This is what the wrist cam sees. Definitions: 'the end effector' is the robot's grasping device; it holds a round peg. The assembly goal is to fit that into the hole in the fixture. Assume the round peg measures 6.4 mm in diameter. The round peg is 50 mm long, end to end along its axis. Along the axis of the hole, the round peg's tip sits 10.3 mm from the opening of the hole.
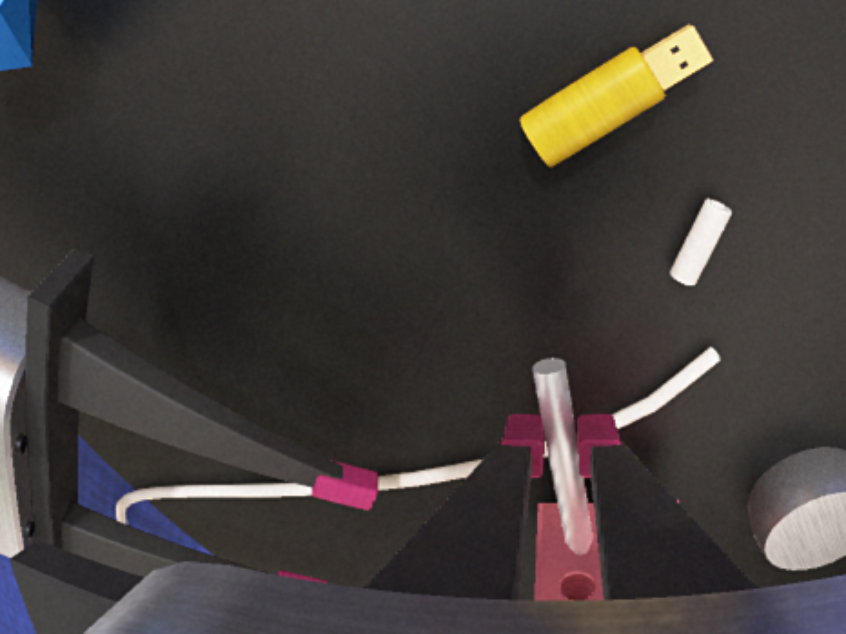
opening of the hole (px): (577, 585)
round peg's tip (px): (581, 549)
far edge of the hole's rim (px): (577, 572)
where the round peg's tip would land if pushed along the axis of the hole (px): (580, 574)
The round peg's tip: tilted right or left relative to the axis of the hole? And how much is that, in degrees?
right, 8 deg
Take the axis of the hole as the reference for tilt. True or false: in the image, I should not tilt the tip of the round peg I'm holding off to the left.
False
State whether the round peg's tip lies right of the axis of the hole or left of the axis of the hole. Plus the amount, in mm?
right, 0.6 mm
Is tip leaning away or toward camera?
toward
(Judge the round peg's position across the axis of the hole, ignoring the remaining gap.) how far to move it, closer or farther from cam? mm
closer, 3.5 mm
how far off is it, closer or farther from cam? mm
farther, 3.5 mm
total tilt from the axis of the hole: 11 deg
